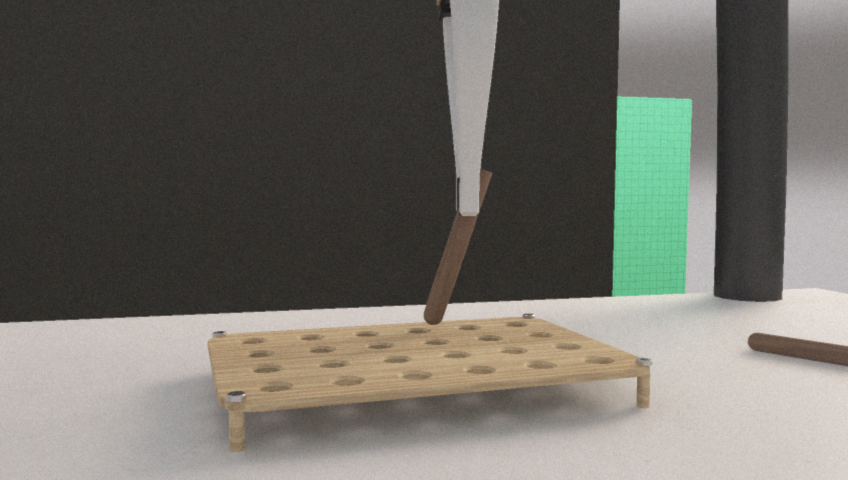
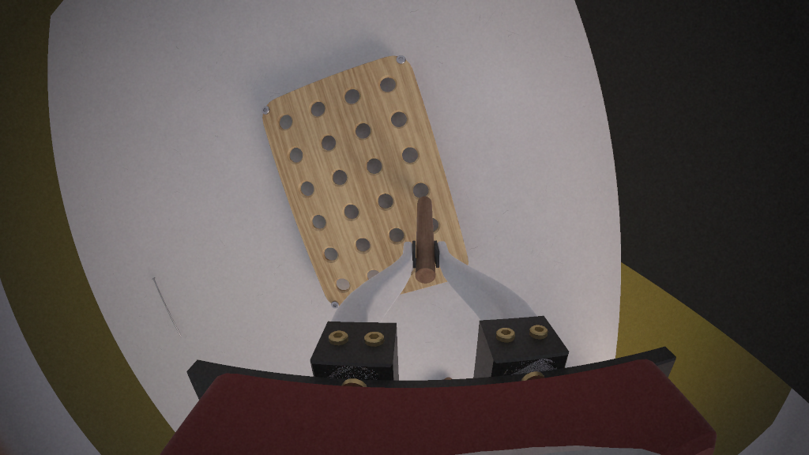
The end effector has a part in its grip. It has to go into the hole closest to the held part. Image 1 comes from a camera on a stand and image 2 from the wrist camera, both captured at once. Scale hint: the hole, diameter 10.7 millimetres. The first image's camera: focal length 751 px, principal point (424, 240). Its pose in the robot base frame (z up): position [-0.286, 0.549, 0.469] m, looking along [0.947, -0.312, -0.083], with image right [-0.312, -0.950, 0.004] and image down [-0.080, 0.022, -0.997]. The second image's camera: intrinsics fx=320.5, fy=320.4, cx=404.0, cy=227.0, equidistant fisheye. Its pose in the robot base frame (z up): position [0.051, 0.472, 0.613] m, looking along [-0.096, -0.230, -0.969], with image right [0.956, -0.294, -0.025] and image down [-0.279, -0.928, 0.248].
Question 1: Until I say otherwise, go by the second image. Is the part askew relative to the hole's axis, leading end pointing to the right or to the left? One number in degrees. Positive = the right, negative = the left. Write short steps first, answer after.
Leading end at (424, 200)
50 mm back along its center line: (425, 242)
If it were straight, that would be at (428, 215)
The difference has a component of 2.2 px to the left
At about 1.87 px/mm, that's 2.2 / 1.87 = 1.2 mm
Its back end leans asin(1.2 / 50) = 1° that way, so its leading end points to the right
=> 1
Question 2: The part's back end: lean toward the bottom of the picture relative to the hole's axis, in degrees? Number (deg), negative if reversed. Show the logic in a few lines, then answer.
Leading end at (424, 200)
50 mm back along its center line: (425, 242)
If it were straight, that would be at (428, 215)
The difference has a component of 28.2 px toward the bottom of the picture
At about 1.82 px/mm, that's 28.2 / 1.82 = 15.5 mm
Its back end leans asin(15.5 / 50) = 18° that way, so its leading end points toward the top of the picture
=> 18
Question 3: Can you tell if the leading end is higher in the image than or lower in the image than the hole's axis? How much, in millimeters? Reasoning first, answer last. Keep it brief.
Leading end at (424, 200), hole at (420, 190)
Gap along the axis ≈ 2.5 mm
Pushed straight in, it lands at (424, 199)
Its miss has a component of 8.6 px toward the bottom of the picture
Scale that way ≈ 1.45 px/mm
Offset = 8.6 / 1.45 = 5.9 mm
=> 5.9 mm lower
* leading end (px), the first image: (430, 324)
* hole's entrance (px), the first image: (417, 330)
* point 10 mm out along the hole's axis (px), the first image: (417, 309)
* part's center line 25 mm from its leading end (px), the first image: (446, 275)
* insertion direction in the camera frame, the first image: [0.00, 1.00, 0.08]
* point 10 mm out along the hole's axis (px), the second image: (421, 193)
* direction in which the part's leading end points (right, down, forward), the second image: [0.05, -0.54, 0.84]
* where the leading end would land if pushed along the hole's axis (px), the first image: (430, 329)
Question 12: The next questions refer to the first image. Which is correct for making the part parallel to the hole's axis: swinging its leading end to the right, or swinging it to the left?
right
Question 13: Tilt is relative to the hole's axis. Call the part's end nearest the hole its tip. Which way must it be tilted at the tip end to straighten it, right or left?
right
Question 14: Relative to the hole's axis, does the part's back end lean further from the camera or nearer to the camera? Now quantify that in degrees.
1° nearer
